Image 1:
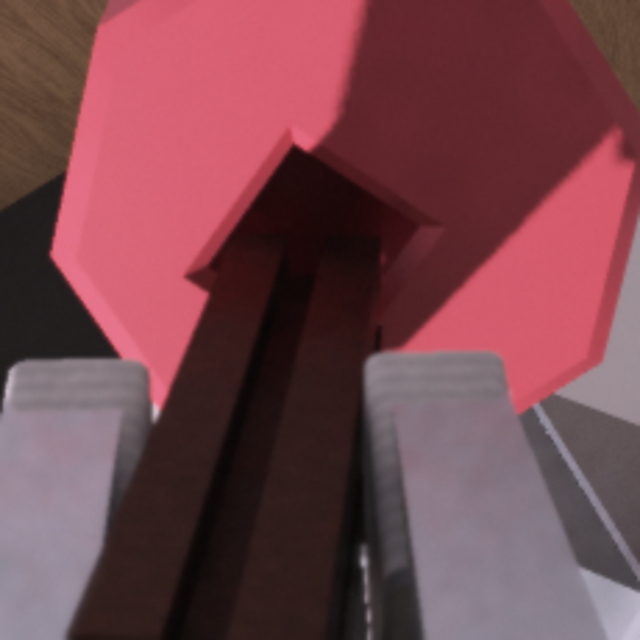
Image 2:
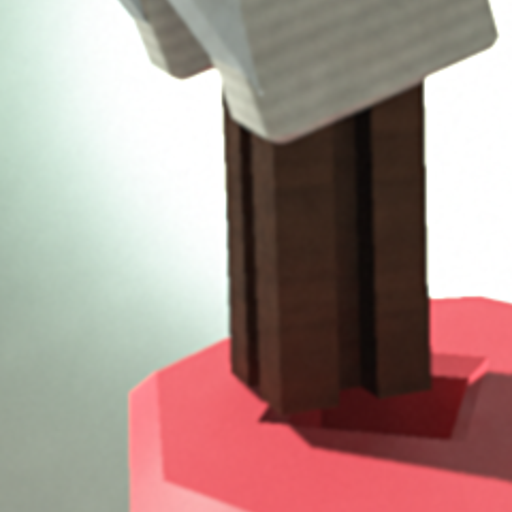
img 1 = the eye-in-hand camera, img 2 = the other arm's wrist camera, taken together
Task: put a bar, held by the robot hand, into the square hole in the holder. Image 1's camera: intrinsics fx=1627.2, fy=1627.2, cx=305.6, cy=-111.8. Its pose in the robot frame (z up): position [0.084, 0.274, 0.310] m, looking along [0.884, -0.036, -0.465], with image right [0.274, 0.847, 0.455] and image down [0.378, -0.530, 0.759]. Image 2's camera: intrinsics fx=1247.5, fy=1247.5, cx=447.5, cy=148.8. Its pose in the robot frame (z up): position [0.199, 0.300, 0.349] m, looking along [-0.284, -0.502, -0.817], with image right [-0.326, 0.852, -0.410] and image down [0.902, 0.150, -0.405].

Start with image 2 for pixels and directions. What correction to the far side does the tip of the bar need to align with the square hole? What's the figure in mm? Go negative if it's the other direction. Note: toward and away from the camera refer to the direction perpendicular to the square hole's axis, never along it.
0.9
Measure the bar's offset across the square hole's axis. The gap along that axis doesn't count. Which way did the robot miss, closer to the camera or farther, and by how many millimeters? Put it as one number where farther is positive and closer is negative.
-0.9 mm
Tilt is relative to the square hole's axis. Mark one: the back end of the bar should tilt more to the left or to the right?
right
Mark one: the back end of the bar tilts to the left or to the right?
left
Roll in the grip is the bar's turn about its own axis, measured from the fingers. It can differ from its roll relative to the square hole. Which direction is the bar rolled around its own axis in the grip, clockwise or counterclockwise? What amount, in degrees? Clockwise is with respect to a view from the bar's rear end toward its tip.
0°
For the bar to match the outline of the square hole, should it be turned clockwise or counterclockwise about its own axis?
clockwise
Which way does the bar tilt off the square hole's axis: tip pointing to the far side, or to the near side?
near side
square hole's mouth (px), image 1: [314, 252]
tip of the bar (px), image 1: [308, 306]
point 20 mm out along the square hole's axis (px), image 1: [330, 378]
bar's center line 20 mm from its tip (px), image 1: [275, 438]
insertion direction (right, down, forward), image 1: [-0.04, -0.13, 0.99]
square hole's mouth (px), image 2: [380, 387]
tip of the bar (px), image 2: [328, 381]
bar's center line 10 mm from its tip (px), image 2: [324, 228]
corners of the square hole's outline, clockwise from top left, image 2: [321, 349], [470, 362], [448, 431], [279, 416]
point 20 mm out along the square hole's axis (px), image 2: [385, 89]
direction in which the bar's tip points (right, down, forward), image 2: [0.02, 0.99, 0.12]
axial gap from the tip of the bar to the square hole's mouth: 0.9 mm
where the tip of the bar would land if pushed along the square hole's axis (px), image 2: [328, 394]
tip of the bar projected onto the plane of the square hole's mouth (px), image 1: [307, 300]
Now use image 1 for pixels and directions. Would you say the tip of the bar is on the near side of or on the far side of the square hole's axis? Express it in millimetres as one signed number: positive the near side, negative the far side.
-3.4
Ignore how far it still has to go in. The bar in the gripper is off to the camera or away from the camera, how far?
Away from the camera, 3.4 mm.
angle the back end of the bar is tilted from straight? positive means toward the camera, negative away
+2°
